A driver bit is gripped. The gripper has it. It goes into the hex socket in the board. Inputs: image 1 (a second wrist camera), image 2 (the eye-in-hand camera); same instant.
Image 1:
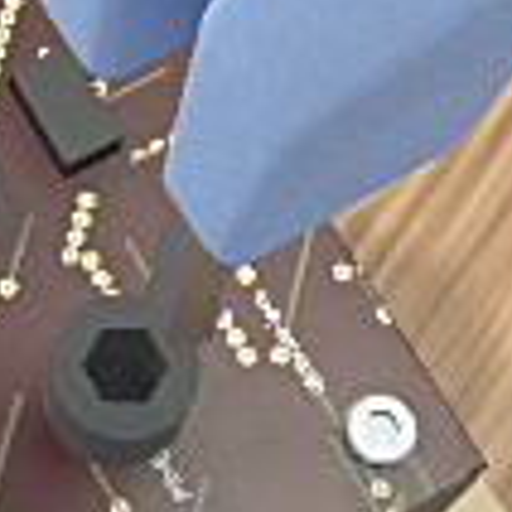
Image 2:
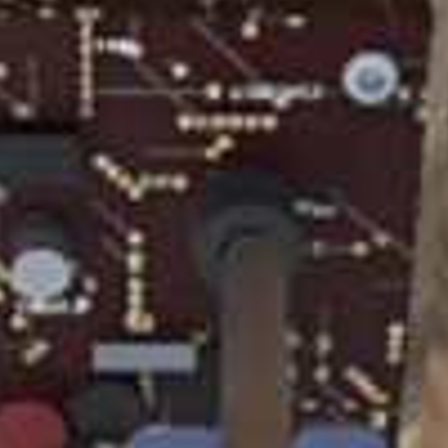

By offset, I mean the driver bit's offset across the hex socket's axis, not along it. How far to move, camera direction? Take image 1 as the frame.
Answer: 3 mm toward the camera.
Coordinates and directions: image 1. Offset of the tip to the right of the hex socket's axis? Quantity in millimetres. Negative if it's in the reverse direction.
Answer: 2
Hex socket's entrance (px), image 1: [125, 365]
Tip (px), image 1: [182, 312]
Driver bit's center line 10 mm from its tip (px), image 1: [198, 254]
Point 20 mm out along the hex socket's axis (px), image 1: [155, 266]
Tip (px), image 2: [254, 253]
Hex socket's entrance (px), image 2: [249, 253]
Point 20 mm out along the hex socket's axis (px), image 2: [259, 376]
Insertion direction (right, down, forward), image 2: [-0.04, -0.53, 0.85]
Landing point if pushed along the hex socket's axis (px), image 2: [251, 218]
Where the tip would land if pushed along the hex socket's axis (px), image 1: [172, 341]
